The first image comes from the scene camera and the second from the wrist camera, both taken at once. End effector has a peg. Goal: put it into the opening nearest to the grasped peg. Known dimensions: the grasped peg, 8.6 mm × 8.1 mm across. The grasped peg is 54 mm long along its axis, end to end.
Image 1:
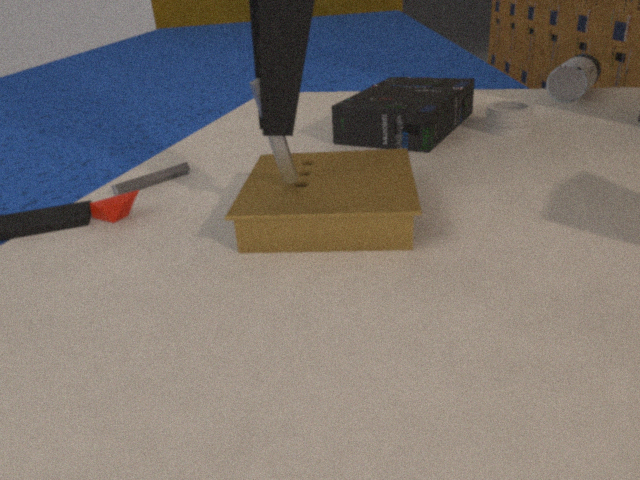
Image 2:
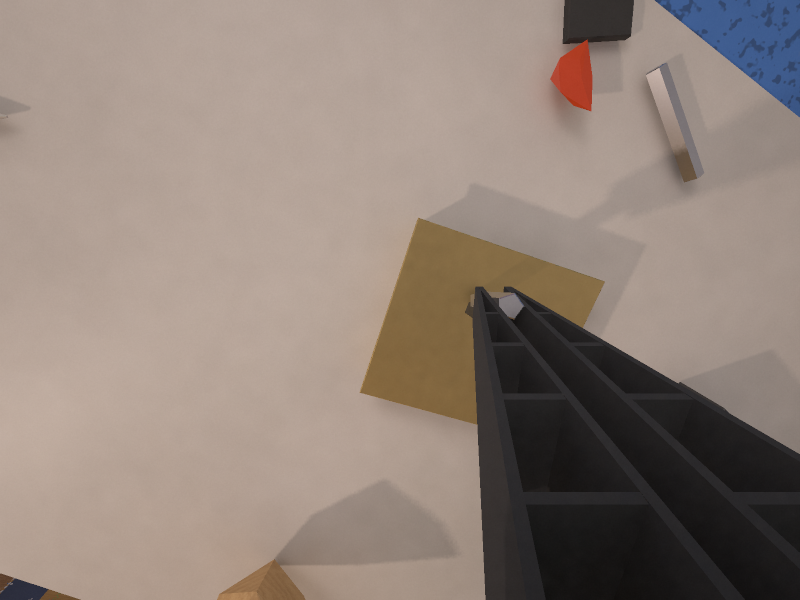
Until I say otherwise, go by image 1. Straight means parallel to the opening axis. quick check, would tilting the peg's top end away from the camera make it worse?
no
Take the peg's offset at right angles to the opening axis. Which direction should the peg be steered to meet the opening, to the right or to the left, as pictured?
It should be steered to the right.
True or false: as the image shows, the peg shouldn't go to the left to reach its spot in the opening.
True
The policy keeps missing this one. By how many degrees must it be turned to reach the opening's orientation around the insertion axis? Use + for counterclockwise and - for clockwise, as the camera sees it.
-18°
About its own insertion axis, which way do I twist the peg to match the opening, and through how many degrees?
Clockwise, through 18 degrees.
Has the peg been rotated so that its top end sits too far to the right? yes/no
no
